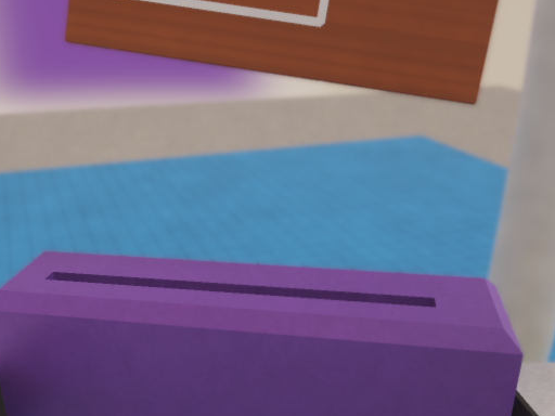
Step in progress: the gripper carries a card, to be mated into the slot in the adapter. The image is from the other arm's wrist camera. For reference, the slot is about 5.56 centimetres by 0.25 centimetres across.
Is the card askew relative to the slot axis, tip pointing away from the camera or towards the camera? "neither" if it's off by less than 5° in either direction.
towards
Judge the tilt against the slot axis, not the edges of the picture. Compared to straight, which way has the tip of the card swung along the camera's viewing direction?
Toward the camera
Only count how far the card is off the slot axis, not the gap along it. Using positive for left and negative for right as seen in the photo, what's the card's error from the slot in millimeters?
-6 mm
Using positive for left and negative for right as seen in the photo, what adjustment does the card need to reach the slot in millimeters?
+6 mm
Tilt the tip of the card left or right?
Right
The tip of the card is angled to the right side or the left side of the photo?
It is angled to the left side.
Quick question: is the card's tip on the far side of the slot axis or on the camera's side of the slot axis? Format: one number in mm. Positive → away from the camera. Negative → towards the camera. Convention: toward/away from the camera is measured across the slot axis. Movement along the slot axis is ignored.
6
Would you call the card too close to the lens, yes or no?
No
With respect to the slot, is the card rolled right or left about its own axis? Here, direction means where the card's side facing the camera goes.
right
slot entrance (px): (230, 288)
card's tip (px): (266, 73)
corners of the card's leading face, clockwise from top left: (74, 43), (465, 103), (463, 103), (76, 44)
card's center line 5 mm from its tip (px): (272, 33)
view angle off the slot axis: 62°
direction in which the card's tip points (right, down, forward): [-0.16, 0.97, 0.16]
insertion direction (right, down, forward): [0.03, 0.91, 0.41]
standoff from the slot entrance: 28 mm
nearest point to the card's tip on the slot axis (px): (221, 81)
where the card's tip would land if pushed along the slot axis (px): (268, 268)
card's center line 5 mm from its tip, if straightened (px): (266, 32)
